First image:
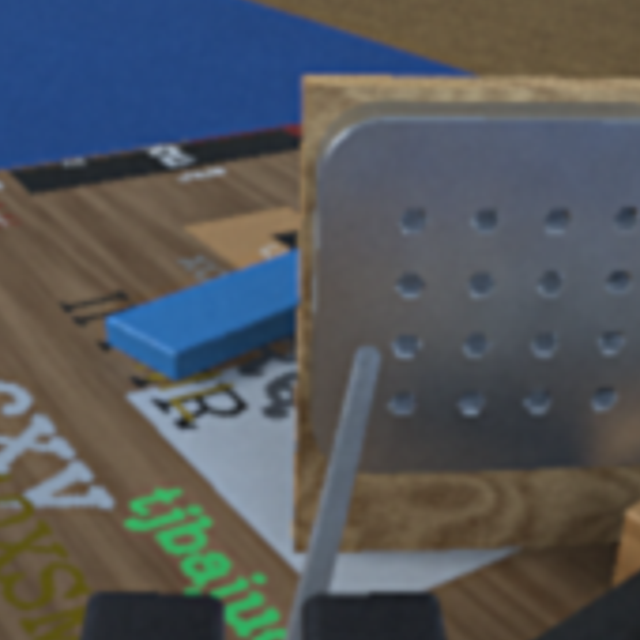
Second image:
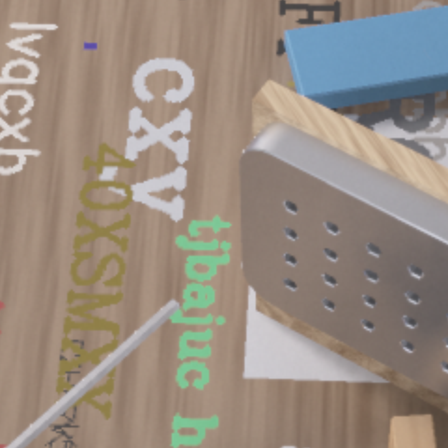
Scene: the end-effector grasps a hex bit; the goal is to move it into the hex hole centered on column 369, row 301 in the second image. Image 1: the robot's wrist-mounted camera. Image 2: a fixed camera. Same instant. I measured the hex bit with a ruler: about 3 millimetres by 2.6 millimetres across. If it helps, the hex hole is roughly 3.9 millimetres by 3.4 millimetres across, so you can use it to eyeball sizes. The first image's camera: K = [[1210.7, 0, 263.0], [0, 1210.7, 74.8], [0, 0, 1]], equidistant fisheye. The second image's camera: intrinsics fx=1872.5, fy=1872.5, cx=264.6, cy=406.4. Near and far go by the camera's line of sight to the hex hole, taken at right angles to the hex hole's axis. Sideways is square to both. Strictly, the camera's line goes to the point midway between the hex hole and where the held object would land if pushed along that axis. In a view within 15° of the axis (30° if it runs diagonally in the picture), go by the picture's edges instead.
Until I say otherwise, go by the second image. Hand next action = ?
Swing the hex bit's back end 9 deg right and 6 deg to the near side, pivoting on its tip. Move the hex bit 3.51 cm right and 0.44 cm to the far side. Then push it straight in.

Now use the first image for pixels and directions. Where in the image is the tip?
(368, 354)

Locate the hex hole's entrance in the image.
(545, 343)

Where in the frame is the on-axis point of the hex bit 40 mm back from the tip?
(321, 556)

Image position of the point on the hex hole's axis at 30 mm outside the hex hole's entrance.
(590, 442)

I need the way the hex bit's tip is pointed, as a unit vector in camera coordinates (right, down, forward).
[0.19, -0.29, 0.94]

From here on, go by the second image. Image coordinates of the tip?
(176, 303)

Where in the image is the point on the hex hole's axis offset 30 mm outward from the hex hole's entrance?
(301, 392)

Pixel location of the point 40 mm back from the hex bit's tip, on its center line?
(47, 418)

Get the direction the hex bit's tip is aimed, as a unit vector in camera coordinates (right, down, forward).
[0.69, -0.65, 0.32]

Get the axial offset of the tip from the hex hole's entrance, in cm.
3.36 cm

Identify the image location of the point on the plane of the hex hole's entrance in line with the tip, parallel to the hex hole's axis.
(257, 202)

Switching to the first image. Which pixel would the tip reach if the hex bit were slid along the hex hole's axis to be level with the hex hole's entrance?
(350, 251)
